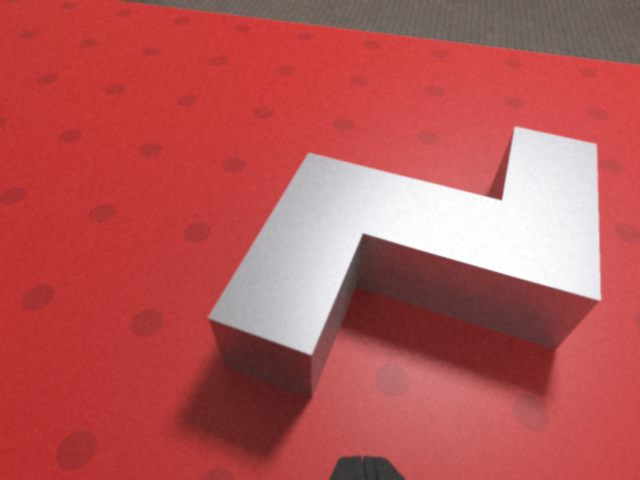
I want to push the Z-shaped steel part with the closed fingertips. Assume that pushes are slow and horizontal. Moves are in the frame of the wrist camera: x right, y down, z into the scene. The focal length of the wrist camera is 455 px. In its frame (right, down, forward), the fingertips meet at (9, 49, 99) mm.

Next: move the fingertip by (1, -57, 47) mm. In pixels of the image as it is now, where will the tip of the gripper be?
(350, 215)

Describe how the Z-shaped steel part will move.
It slides, and turns clockwise by about 20° (seen from above).
